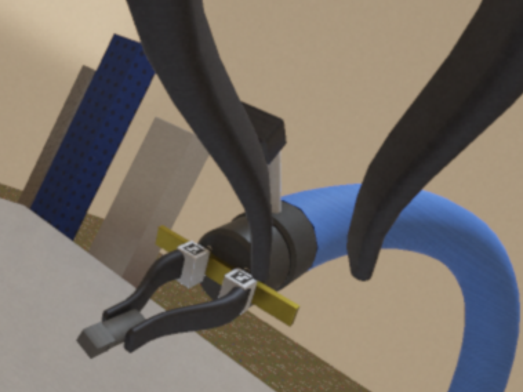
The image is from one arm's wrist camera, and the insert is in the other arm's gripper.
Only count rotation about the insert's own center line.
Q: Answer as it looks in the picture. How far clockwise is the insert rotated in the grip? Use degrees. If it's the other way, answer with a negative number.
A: 19
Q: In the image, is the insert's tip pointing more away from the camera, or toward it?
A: toward
